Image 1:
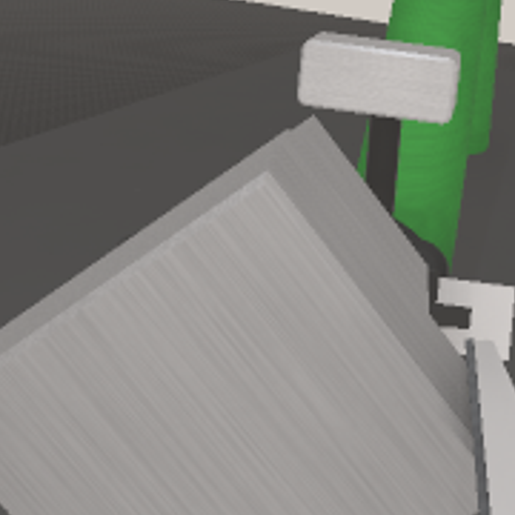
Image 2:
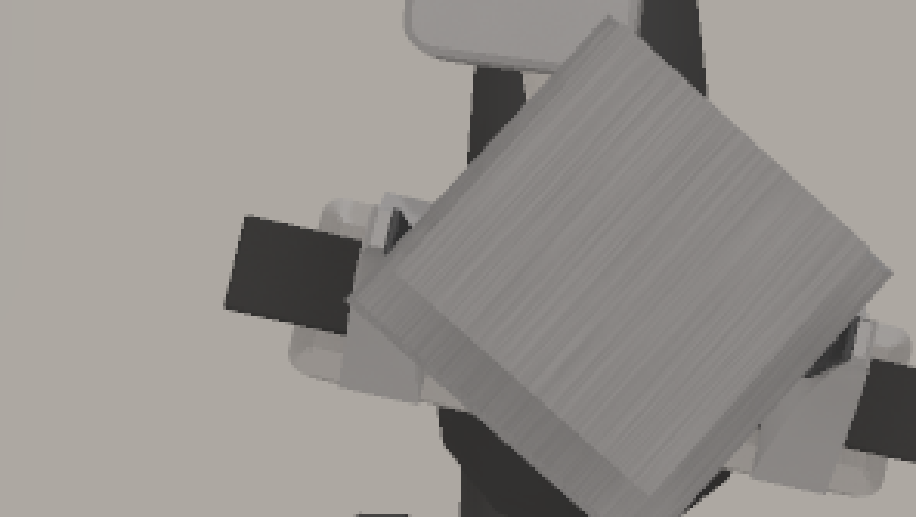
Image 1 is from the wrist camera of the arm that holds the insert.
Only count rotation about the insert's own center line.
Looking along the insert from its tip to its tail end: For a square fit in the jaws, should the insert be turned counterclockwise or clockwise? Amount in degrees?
Counterclockwise, 29 deg
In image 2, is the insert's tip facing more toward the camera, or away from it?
Toward
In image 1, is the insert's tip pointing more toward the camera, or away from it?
Away
